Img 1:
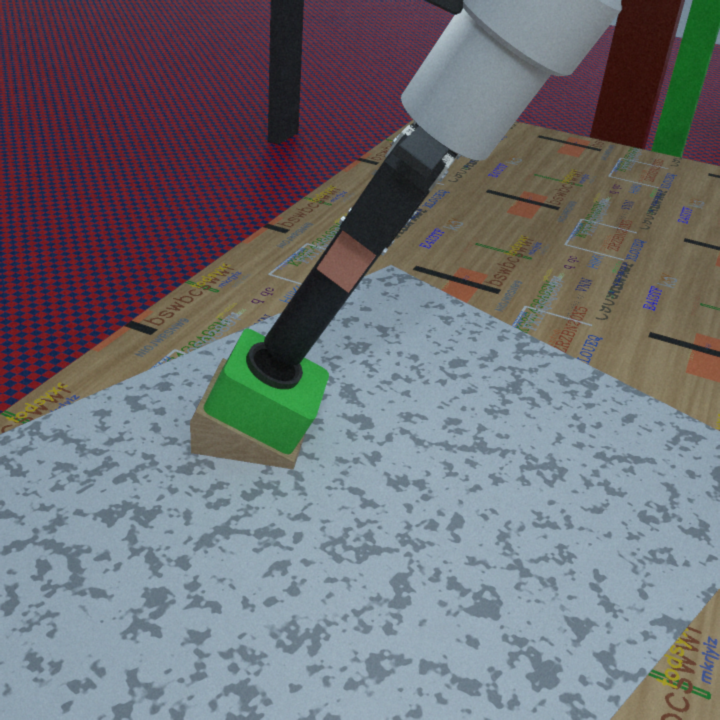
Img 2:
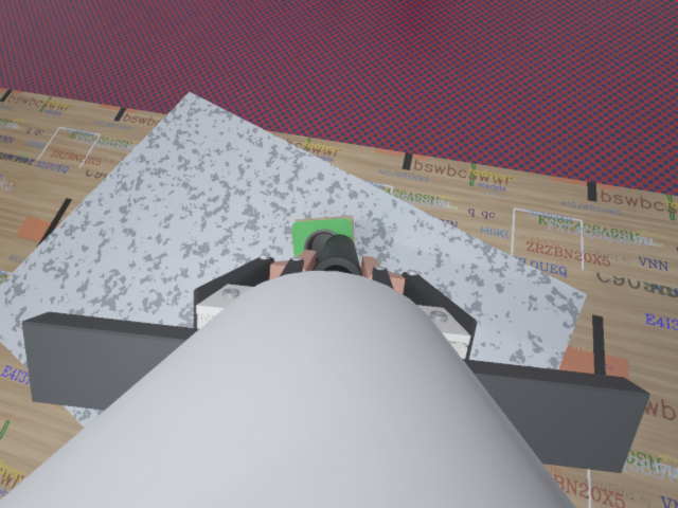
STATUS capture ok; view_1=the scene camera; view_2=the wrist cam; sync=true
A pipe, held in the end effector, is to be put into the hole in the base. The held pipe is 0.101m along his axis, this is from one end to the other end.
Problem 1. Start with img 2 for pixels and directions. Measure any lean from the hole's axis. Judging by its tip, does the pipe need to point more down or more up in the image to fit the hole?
down
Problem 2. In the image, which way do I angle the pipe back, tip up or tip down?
Tip down
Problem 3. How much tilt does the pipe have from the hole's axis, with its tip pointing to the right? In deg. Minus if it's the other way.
0
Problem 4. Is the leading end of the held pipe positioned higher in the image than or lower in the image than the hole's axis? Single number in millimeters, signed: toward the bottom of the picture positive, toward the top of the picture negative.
-0.3
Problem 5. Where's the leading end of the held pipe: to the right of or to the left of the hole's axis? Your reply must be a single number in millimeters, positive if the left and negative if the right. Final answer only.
-14.9
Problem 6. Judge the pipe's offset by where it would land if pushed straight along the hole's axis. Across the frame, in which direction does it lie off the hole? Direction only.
right
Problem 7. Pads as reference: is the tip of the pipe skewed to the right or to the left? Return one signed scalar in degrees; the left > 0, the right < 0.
0
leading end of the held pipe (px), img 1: (283,348)
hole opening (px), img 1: (276,362)
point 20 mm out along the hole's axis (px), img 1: (289,340)
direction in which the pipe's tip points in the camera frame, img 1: [-0.53, 0.66, 0.53]
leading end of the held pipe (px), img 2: (339,249)
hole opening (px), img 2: (323,249)
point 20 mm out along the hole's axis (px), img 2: (322,252)
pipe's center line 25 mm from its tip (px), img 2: (339,254)
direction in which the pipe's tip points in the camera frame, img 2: [0.04, -0.18, 0.98]
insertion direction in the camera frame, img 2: [0.04, -0.12, 0.99]
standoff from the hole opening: 2.2 mm
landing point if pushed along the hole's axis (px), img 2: (339,249)
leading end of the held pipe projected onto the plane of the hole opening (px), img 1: (282,350)
